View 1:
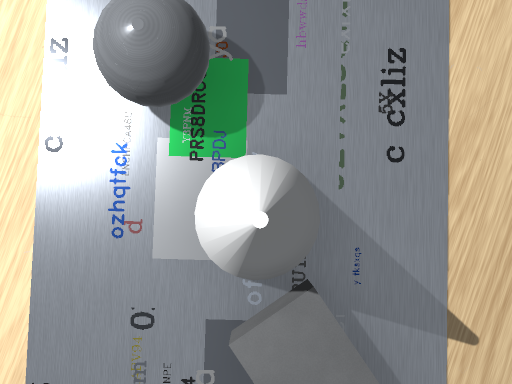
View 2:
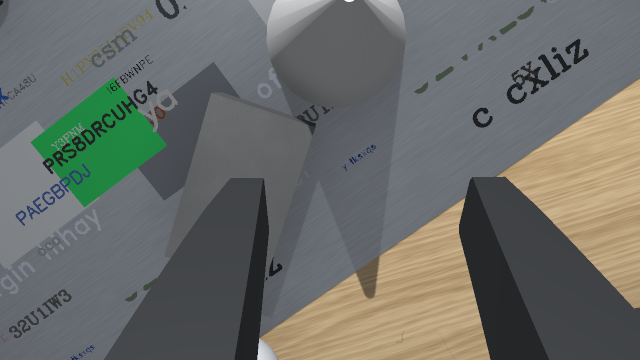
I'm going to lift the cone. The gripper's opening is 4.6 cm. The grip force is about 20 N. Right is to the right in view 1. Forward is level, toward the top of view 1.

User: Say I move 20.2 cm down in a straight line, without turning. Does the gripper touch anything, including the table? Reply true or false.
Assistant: true
